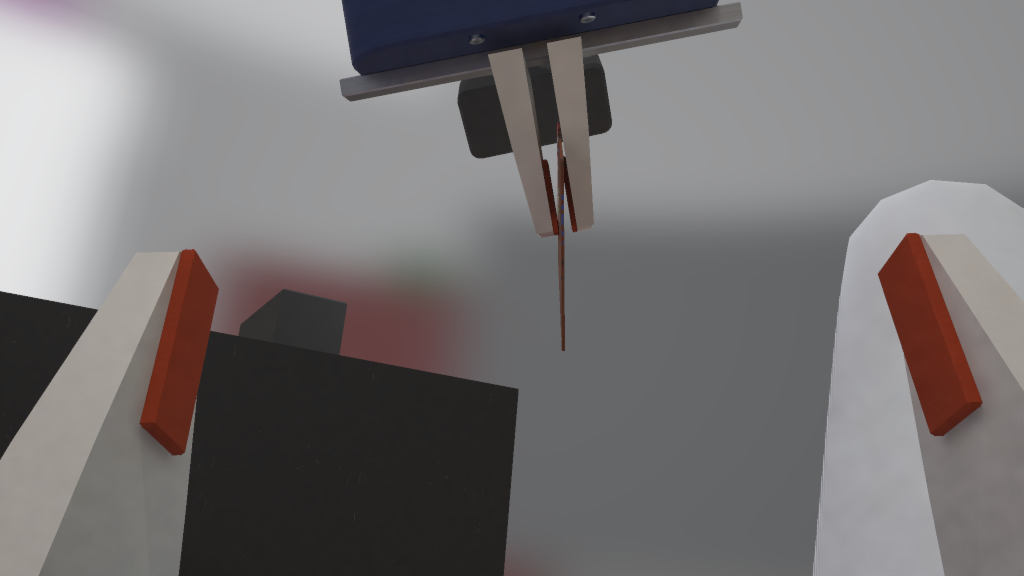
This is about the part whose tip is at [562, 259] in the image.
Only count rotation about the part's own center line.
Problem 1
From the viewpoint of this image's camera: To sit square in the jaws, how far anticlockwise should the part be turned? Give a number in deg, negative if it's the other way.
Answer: +9.1
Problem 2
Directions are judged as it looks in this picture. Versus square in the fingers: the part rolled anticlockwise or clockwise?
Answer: clockwise
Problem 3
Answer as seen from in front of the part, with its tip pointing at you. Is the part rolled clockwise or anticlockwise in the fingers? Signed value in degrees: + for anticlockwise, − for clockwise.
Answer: -9.1
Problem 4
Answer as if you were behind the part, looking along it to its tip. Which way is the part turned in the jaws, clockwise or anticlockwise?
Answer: anticlockwise
